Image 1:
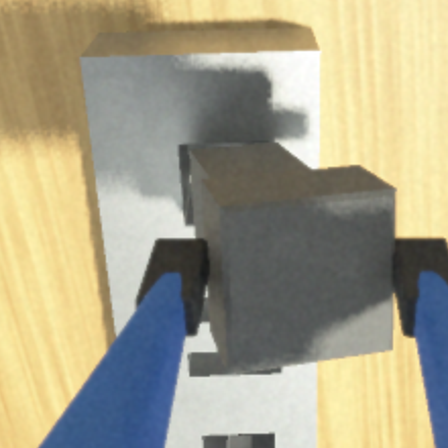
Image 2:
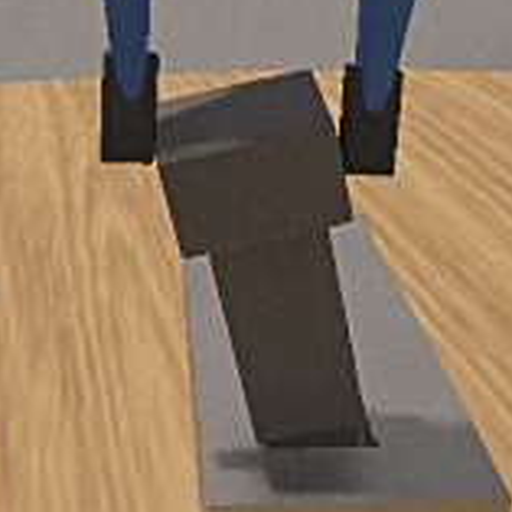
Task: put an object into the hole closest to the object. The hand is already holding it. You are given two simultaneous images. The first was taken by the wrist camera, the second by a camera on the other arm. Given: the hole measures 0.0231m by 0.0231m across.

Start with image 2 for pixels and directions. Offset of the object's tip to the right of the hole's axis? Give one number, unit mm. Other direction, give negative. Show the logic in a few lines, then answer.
Tip at [304, 402], hole at [315, 422]
Gap along the axis ≈ 5.3 mm
Pushed straight in, it lands at [304, 425]
Its miss has a component of 11.3 px left
Scale that way ≈ 4.71 px/mm
Offset = 11.3 / 4.71 = 2.4 mm
So: -2.4
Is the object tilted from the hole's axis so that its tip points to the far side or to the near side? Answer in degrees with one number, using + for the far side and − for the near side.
10
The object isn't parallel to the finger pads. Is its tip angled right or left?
right
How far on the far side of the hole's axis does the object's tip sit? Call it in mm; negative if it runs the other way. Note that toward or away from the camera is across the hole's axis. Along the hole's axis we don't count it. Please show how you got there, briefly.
Image 2: tip at [304, 402], hole at [315, 422]
Image 1: tip at [235, 189], hole at [226, 185]
Let g be the gap along the axis, d the offset away from image 2's camera, and s the offset to the right in image 2
s ≈ -2.4 mm
In image 2 it looks 4.1 mm out along the axis: 0.9 g + 0.43 d = 4.1
In image 1 it looks 0.8 mm out along the axis: 0.4 g + 0.92 d - 0.03 s = 0.8
Solving: g = 5.3 mm, d = -1.5 mm
So: -1.5
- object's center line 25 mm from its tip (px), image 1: [258, 217]
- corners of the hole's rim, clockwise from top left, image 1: [179, 145], [269, 143], [271, 223], [185, 226]
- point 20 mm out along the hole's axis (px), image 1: [224, 218]
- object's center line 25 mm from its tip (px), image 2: [282, 301]
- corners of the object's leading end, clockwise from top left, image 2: [247, 385], [349, 363], [366, 421], [256, 444]
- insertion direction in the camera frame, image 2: [0.03, 0.86, 0.51]
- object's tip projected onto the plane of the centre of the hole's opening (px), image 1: [236, 181]
